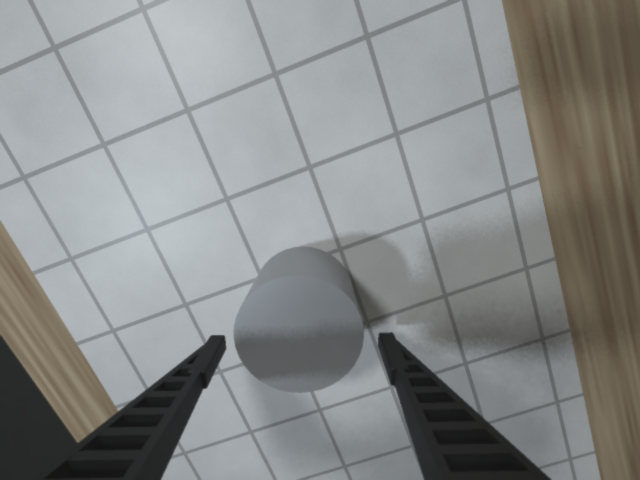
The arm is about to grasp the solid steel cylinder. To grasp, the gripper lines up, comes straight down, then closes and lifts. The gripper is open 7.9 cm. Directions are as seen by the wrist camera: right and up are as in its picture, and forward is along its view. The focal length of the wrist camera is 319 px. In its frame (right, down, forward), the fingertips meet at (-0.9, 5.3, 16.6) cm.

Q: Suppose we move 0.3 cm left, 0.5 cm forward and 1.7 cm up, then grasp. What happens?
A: It's held firmly, and lifts cleanly.
